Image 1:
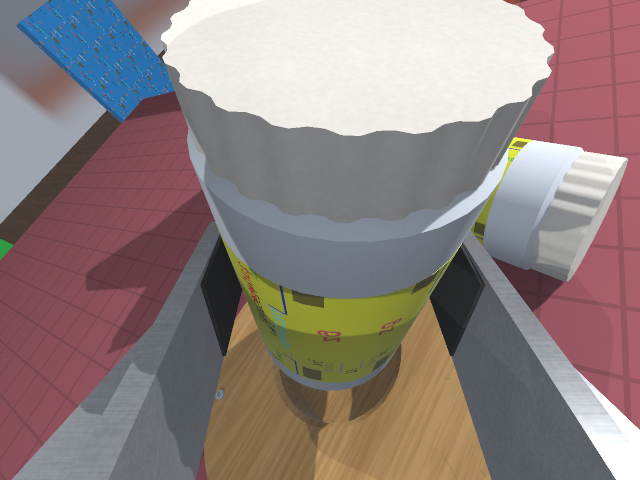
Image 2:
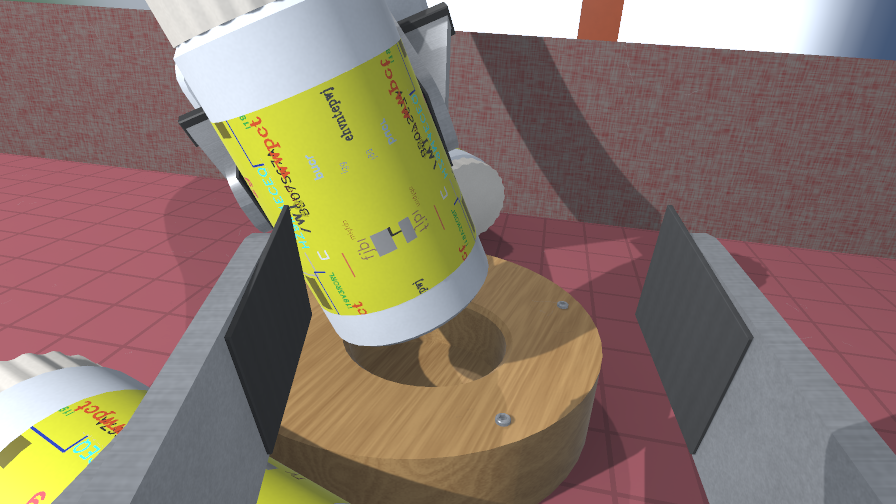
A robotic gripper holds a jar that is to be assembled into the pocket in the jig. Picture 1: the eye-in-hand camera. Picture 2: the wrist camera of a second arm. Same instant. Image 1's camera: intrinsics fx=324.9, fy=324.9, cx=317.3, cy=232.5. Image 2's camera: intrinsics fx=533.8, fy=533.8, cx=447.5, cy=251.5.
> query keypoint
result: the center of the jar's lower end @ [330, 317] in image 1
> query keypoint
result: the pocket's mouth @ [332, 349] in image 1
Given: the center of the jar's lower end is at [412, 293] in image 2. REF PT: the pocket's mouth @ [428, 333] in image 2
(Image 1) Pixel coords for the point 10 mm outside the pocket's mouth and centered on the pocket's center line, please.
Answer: [322, 341]

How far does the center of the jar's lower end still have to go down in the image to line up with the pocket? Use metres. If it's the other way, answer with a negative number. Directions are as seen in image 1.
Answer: 0.0055

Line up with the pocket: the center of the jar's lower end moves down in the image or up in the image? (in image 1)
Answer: Down

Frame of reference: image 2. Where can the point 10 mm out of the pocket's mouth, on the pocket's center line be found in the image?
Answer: [429, 307]

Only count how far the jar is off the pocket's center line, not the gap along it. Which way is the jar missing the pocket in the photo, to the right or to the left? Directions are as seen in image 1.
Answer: It's missing it to the right.

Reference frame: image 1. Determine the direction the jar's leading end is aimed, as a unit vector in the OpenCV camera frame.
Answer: [0.00, 0.60, 0.80]

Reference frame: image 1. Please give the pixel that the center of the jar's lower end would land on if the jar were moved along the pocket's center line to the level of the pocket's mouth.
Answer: [347, 333]

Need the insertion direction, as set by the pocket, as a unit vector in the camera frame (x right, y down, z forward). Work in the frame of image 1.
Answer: [0.42, 0.55, 0.73]

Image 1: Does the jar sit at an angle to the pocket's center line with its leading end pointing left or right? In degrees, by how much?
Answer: 24.6 degrees left

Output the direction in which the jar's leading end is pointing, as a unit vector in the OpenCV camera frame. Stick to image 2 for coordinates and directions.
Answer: [0.35, 0.82, 0.45]

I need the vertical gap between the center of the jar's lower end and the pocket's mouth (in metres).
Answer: 0.0186

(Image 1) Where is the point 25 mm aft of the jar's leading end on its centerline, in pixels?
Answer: [332, 285]

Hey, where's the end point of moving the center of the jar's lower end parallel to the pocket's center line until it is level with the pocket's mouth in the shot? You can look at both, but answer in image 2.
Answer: [410, 344]
